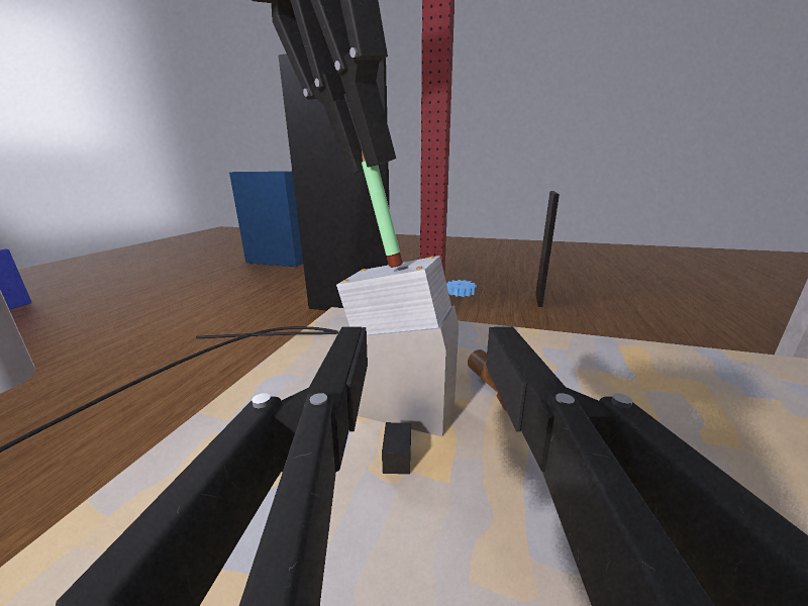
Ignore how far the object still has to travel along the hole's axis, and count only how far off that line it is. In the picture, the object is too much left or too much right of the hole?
Too much left
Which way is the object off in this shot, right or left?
It's off to the left.
